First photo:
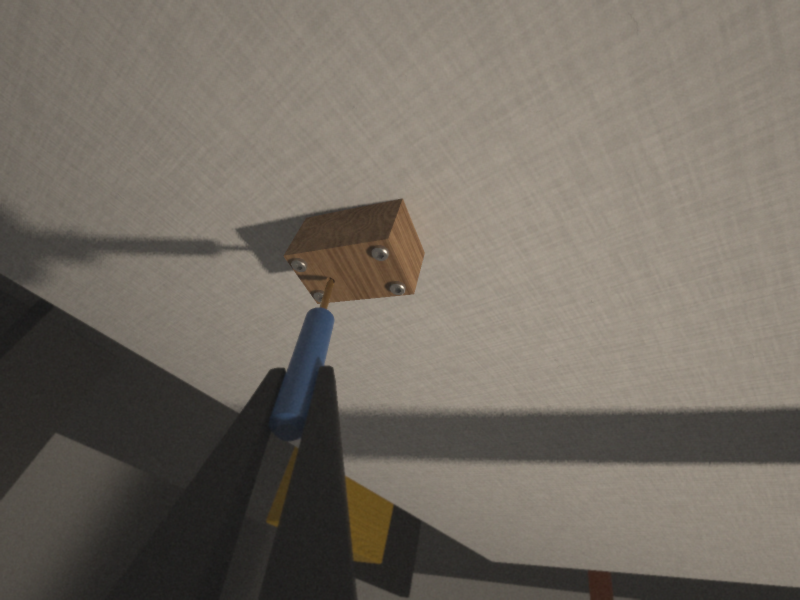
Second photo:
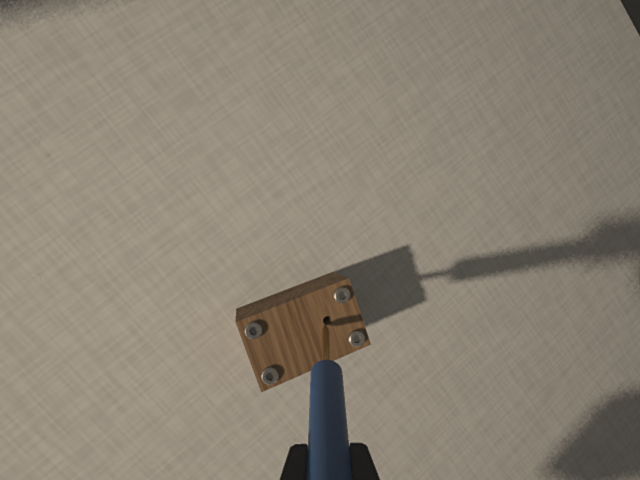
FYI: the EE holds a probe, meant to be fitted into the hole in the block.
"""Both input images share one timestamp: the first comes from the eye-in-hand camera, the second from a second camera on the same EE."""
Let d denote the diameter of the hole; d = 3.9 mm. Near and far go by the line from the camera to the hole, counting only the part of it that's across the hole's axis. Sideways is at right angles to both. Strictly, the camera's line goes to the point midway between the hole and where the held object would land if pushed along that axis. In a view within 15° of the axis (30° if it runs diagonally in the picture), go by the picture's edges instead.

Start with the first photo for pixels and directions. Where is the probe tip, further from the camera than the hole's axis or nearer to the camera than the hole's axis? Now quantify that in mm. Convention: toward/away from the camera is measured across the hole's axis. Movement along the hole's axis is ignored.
Nearer, 1.9 mm
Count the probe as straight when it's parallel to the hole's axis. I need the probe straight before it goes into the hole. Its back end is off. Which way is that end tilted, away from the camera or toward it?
Toward the camera.
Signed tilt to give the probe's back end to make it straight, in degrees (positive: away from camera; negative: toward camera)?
+20°
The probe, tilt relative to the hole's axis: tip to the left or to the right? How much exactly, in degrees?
Left, 4°
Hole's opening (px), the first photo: (330, 280)
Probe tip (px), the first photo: (331, 278)
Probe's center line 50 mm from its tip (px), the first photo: (310, 351)
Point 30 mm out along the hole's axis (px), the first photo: (306, 333)
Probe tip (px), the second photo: (325, 324)
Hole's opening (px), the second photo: (327, 320)
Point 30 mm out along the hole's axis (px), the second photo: (348, 341)
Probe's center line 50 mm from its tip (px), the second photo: (327, 415)
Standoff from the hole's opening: 0.2 mm
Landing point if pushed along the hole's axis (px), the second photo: (325, 324)
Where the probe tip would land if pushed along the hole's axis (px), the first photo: (332, 278)
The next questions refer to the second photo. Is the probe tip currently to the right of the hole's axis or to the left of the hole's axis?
Left
